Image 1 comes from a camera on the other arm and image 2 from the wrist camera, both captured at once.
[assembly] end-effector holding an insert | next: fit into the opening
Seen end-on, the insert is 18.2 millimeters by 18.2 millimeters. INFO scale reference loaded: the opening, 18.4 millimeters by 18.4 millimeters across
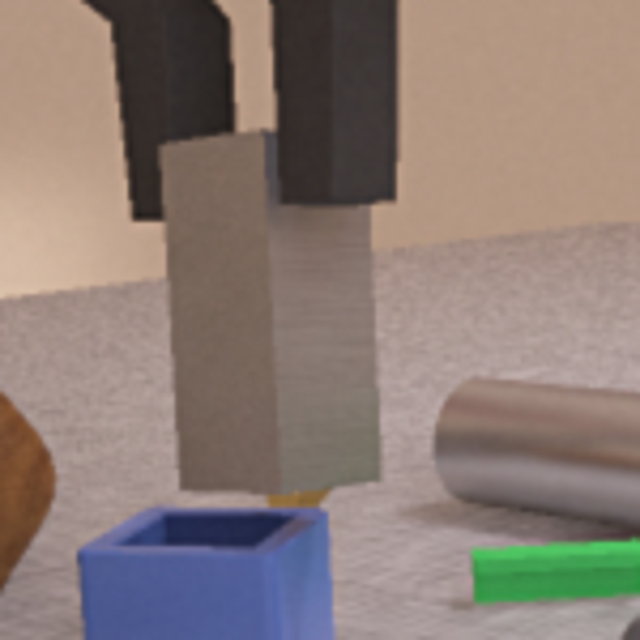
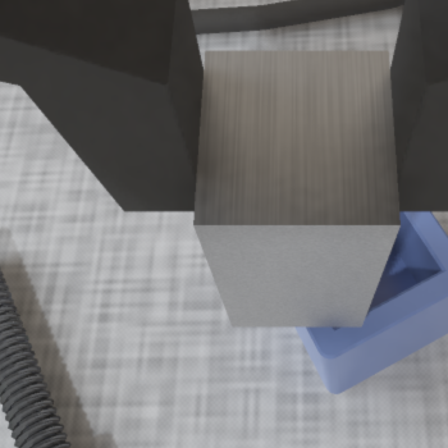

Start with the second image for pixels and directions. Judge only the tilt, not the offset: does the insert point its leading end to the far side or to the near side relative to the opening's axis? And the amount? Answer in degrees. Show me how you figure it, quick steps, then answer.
If it were straight, the insert would be seen about 22° from end-on
It's seen about 16° from end-on
Its rear end leans 22 - 16 = 6° to the near side, so its leading end points to the far side
Final answer: 6° to the far side
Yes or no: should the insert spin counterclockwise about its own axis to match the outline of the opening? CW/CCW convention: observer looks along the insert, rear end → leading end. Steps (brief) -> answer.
Across its leading end, its midline runs from [234, 264] to [359, 264]
Matched to the opening, that would run from [240, 292] to [351, 236]
So it's rolled about 27° clockwise
Final answer: Yes
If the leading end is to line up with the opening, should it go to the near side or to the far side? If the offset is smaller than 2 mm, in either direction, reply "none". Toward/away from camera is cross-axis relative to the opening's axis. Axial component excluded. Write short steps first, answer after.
The second image: leading end at [296, 264], opening at [359, 247]
The first image: leading end at [281, 486], opening at [206, 528]
Let g be the gap along the axis, d the offset away from the second image's camera, and s the offset to the right in the second image
s ≈ -9.6 mm
In the second image it looks -2.4 mm out along the axis: 0.38 g + 0.92 d + 0.1 s = -2.4
In the first image it looks 4.8 mm out along the axis: 0.98 g - 0.16 d + 0.15 s = 4.8
Solving: g = 5.7 mm, d = -3.9 mm
Final answer: Far side
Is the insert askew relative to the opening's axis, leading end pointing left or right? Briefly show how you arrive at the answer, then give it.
Leading end at [296, 264]
30 mm back along its center line: [296, 186]
If it were straight, that would be at [275, 165]
The difference has a component of 19.7 px right
At about 9.03 px/mm, that's 19.7 / 9.03 = 2.2 mm
Its rear end leans asin(2.2 / 30) = 4° that way, so its leading end points left
Final answer: Left
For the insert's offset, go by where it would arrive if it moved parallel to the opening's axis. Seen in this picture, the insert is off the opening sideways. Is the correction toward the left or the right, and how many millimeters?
Toward the right, 9.6 mm
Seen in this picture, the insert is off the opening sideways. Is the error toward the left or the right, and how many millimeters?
Toward the left, 9.6 mm
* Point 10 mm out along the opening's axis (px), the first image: [201, 452]
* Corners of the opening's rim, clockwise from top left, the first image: [112, 544], [165, 512], [296, 514], [252, 547]
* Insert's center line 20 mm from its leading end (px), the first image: [273, 327]
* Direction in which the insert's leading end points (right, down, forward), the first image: [0.05, 0.99, 0.10]
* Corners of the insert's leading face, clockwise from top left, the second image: [237, 205], [356, 205], [361, 327], [232, 327]
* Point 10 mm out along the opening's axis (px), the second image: [358, 220]
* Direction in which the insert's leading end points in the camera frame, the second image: [0.00, 0.46, 0.89]
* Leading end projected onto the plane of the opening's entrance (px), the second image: [299, 277]
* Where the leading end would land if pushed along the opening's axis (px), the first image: [283, 530]
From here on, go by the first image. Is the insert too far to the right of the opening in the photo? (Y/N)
Y
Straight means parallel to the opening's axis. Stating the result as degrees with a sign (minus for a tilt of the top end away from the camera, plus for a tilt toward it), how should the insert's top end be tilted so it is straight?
+7°
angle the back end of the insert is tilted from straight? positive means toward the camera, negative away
-7°
